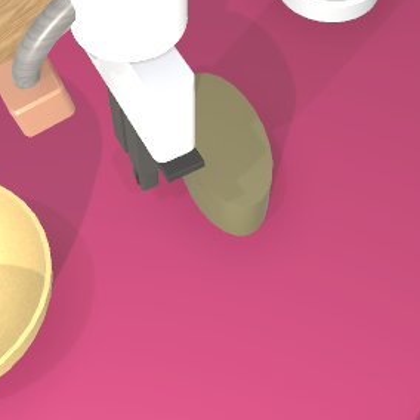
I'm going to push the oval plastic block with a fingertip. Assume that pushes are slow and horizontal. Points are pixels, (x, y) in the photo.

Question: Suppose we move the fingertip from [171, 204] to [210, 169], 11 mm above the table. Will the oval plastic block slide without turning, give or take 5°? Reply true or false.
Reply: true
